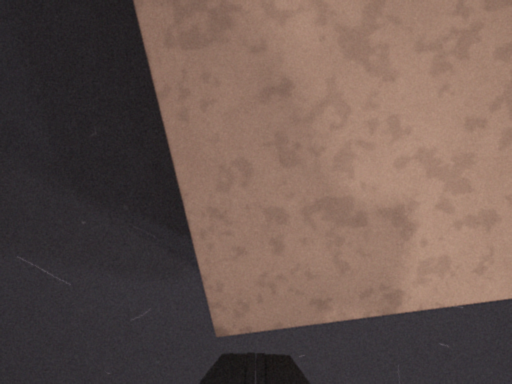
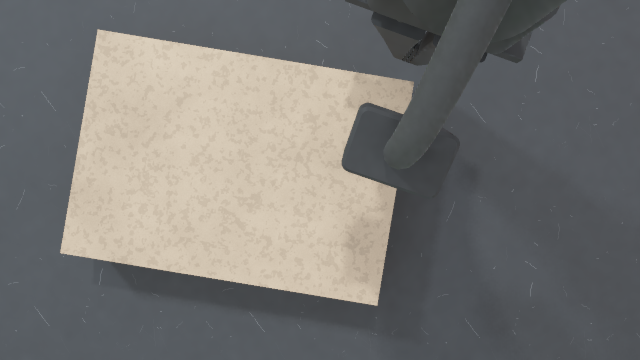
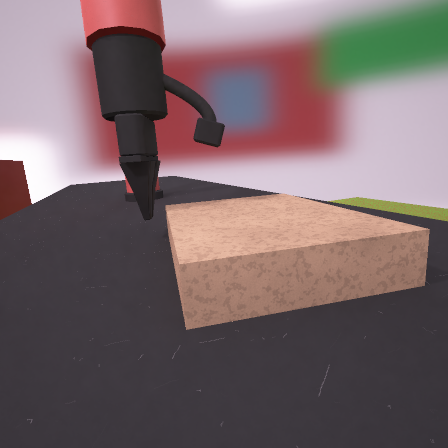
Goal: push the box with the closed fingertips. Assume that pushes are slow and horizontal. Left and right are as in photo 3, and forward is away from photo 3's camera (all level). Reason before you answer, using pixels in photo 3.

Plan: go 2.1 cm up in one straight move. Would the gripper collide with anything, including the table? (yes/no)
Path of the gripper's tip: [148, 218] to [146, 200]
Height above the table: 2.3 cm to 4.4 cm
Nothing is in the way.
Answer: no
